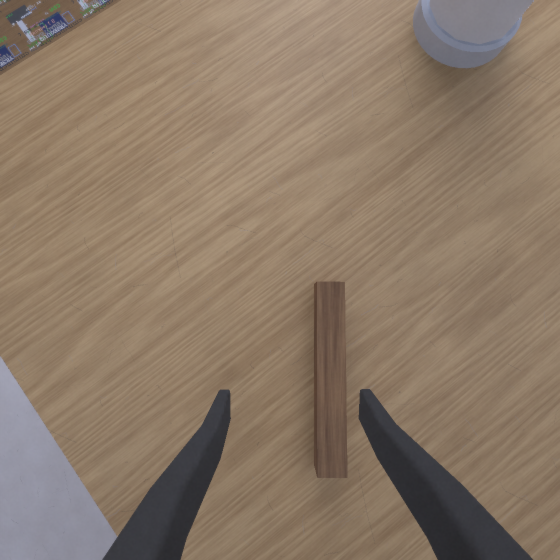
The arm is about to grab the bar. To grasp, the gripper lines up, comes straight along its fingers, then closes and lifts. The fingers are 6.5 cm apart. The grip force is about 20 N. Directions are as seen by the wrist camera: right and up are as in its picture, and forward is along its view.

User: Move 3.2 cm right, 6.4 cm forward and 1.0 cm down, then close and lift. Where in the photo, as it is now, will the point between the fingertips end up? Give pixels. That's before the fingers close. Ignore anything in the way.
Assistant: (334, 381)

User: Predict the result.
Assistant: The fingers miss it, and close on air.

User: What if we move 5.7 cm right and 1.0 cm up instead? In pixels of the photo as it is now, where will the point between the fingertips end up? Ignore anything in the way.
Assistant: (408, 385)

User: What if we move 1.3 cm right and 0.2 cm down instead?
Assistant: (321, 409)

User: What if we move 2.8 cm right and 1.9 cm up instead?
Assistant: (349, 366)

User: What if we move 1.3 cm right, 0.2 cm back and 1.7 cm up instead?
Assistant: (320, 373)
